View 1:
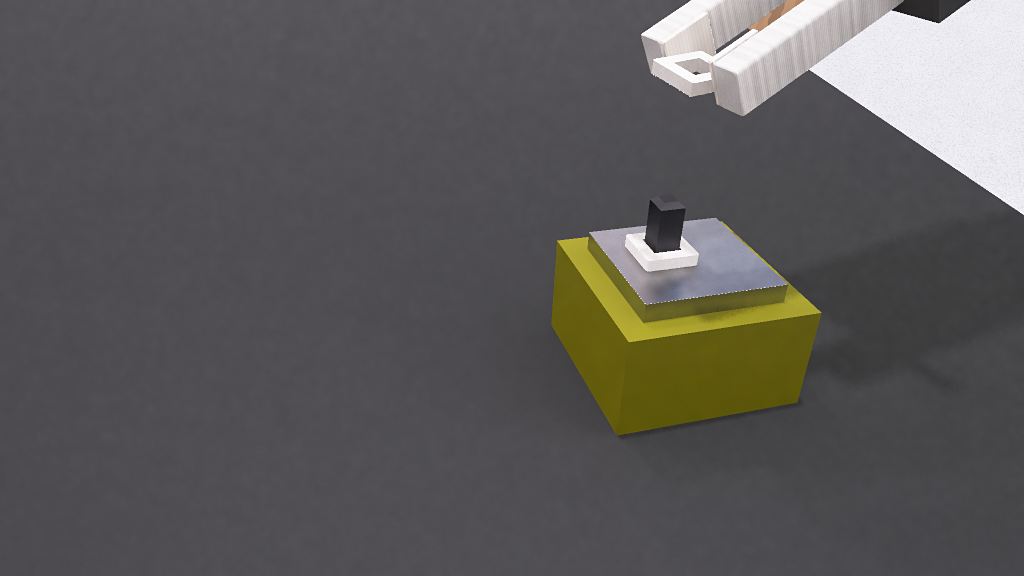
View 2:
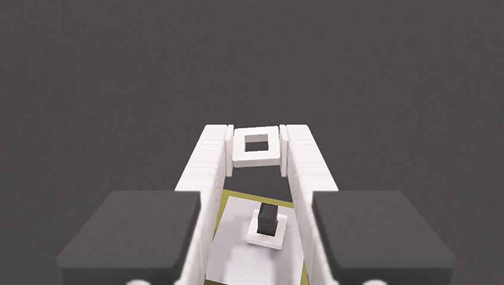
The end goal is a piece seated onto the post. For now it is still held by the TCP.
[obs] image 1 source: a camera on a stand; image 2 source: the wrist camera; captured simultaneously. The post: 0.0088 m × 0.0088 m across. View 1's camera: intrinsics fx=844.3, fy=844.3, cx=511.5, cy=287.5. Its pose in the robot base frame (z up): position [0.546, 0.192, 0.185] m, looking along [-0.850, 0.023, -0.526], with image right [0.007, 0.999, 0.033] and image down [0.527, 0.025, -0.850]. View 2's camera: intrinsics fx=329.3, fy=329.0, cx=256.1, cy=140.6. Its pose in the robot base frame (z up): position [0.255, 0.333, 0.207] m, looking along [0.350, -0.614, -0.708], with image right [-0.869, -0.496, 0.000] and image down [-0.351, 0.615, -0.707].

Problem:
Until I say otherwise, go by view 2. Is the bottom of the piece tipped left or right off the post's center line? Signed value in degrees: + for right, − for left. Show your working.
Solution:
Bottom at (257, 150)
10 mm back along its center line: (254, 132)
If it were straight, that would be at (257, 132)
The difference has a component of 2.2 px left
At about 2.52 px/mm, that's 2.2 / 2.52 = 0.9 mm
Its top leans asin(0.9 / 10) = 5° that way, so its bottom points right
=> 5
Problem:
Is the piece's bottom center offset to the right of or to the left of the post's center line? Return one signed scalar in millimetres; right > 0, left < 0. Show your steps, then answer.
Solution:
Bottom at (257, 150), post at (268, 209)
Gap along the axis ≈ 41.5 mm
Pushed straight on, it lands at (257, 206)
Its miss has a component of 11.3 px left
Scale that way ≈ 1.98 px/mm
Offset = 11.3 / 1.98 = 5.7 mm
=> -5.7
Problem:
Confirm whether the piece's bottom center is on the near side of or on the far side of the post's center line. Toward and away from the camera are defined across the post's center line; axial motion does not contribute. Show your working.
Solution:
View 2: bottom at (257, 150), post at (268, 209)
View 1: bottom at (694, 80), post at (668, 198)
Let g be the gap along the axis, d the offset away from view 2's camera, and s the offset to the right in view 2
s ≈ -5.7 mm
In view 2 it looks 23.9 mm out along the axis: 0.55 g + 0.84 d + 0.03 s = 23.9
In view 1 it looks 35.4 mm out along the axis: 0.91 g - 0.27 d + 0.32 s = 35.4
Solving: g = 41.4 mm, d = 1.6 mm
=> far side
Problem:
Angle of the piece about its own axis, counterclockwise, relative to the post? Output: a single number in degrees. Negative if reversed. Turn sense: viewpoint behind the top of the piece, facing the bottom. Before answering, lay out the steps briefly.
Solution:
Across its bottom, its midline runs from (234, 151) to (279, 148)
Matched to the post, that would run from (235, 147) to (279, 152)
So it's rolled about 13° counterclockwise
=> 13
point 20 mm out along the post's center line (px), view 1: (676, 141)
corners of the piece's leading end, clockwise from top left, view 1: (650, 73), (698, 64), (739, 87), (690, 97)
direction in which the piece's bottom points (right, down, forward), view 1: [-0.06, 0.80, 0.60]
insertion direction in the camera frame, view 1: [-0.03, 0.85, 0.53]
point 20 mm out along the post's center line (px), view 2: (269, 184)
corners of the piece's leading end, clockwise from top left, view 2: (235, 136), (278, 133), (280, 165), (233, 168)
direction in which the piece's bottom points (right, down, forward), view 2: [0.09, 0.72, 0.69]
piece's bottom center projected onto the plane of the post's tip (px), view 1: (675, 206)
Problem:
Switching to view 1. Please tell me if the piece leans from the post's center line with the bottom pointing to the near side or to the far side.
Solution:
far side
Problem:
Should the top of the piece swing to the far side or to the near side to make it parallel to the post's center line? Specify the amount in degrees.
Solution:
5 deg to the far side
